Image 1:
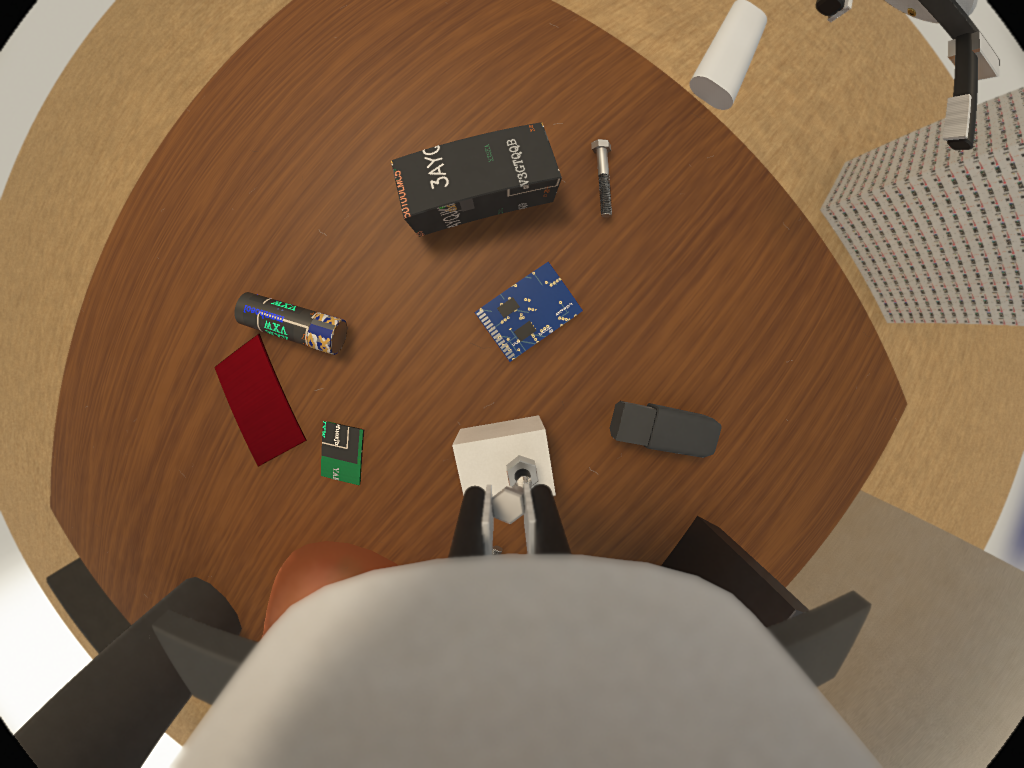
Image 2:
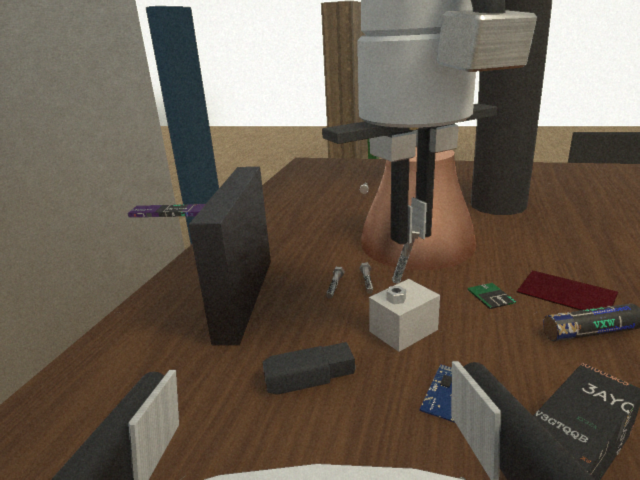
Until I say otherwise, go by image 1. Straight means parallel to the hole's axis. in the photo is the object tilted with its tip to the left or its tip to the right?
right

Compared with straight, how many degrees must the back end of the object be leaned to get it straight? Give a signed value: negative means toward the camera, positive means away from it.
+14°
